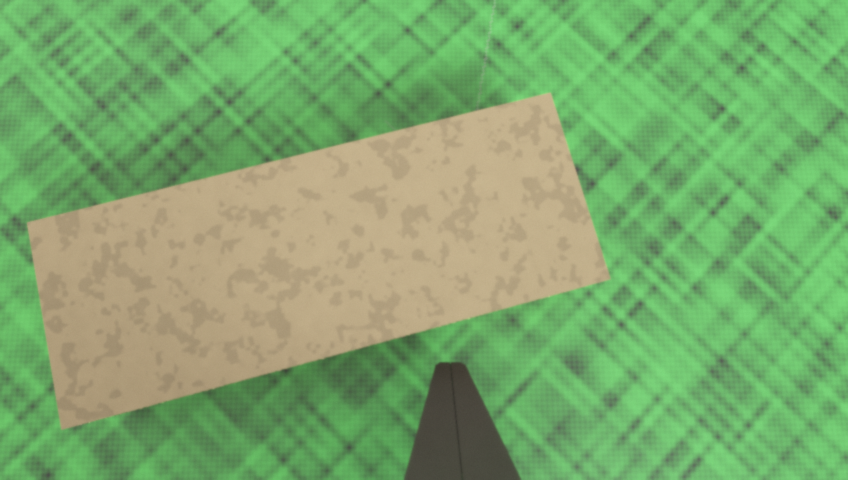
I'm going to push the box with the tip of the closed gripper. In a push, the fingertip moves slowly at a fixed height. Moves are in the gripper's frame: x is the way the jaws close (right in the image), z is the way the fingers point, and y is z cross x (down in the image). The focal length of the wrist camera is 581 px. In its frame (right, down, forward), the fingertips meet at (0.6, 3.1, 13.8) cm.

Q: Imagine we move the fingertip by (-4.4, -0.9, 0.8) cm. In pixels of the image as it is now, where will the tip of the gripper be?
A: (267, 319)

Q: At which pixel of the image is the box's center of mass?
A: (329, 259)

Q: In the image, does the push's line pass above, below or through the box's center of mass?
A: Below it

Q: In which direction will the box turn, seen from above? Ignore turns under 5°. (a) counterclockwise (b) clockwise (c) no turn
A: b
